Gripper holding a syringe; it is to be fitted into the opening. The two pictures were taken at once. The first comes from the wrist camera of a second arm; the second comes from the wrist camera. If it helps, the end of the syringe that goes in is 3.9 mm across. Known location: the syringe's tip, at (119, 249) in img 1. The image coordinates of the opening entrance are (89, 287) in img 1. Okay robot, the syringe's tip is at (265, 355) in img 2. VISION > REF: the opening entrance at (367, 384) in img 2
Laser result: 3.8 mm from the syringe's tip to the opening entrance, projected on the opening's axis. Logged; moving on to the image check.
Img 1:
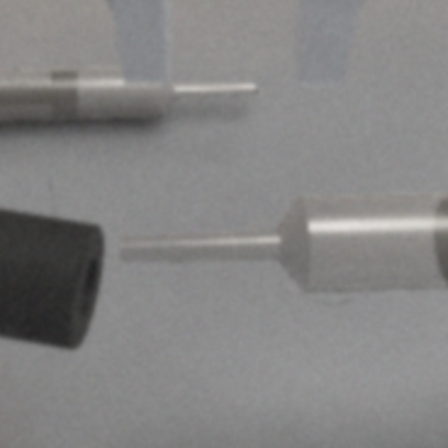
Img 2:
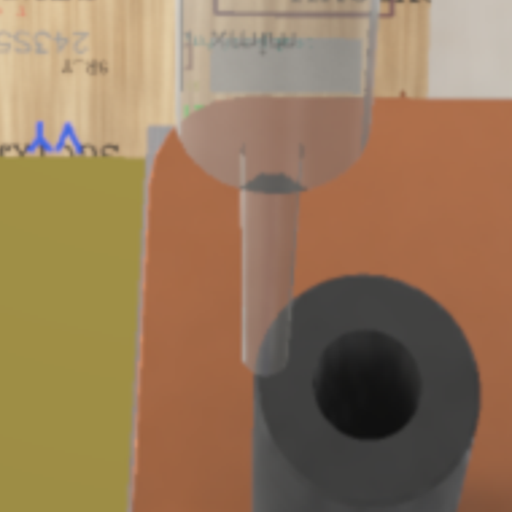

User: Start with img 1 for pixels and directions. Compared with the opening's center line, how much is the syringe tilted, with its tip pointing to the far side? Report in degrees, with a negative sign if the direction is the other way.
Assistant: -12

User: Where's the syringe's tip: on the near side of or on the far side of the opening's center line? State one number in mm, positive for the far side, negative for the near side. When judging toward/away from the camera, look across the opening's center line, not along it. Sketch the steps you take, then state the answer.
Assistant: Img 1: tip at (119, 249), opening at (89, 287)
Img 2: tip at (265, 355), opening at (367, 384)
Let g be the gap along the axis, d the offset away from img 1's camera, and s the offset downward in img 1
s ≈ -5.2 mm
In img 1 it looks 2.8 mm out along the axis: 0.98 g + 0.19 d = 2.8
In img 2 it looks 0.7 mm out along the axis: 0.34 g + 0.73 d - 0.59 s = 0.7
Solving: g = 3.8 mm, d = -5.0 mm
Final answer: -5.0

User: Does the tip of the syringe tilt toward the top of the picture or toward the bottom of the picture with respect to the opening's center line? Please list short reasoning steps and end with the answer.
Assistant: Tip at (119, 249)
30 mm back along its center line: (353, 243)
If it were straight, that would be at (359, 289)
The difference has a component of 47.3 px toward the top of the picture
At about 8.19 px/mm, that's 47.3 / 8.19 = 5.8 mm
Its tail end leans asin(5.8 / 30) = 11° that way, so its tip points toward the bottom of the picture
Final answer: down
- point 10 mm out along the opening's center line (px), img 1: (165, 300)
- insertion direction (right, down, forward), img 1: [-0.98, -0.14, 0.11]
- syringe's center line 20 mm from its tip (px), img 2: (272, 150)
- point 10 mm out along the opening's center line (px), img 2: (374, 327)
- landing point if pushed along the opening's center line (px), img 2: (264, 376)
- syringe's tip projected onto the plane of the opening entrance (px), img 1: (89, 244)
